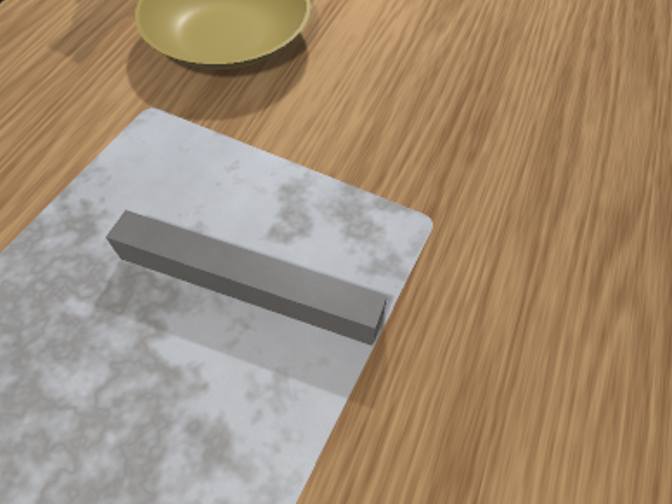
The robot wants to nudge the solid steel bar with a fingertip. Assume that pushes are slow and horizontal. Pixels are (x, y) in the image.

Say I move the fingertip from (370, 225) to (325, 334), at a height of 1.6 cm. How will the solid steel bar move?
It slides, and turns clockwise by about 25° (seen from above).
